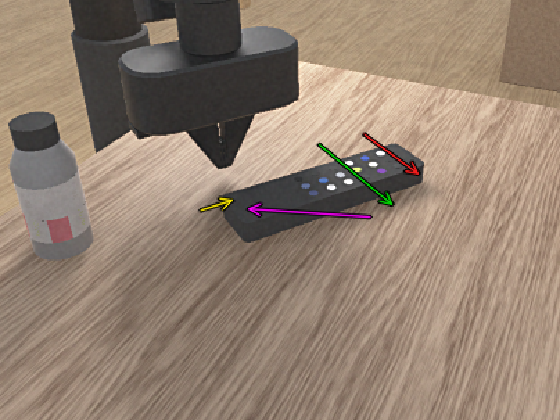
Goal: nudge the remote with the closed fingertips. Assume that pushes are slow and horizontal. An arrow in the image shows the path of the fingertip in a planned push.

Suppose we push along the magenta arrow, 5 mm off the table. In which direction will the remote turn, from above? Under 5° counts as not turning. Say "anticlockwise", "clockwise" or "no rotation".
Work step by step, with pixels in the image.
The push goes from (370, 217) to (249, 208).
In the image, it goes mostly left.
The center of mass is at (327, 188).
The push's line passes below the center of mass.
Pushing left, below the center of mass, turns it clockwise.
Answer: clockwise
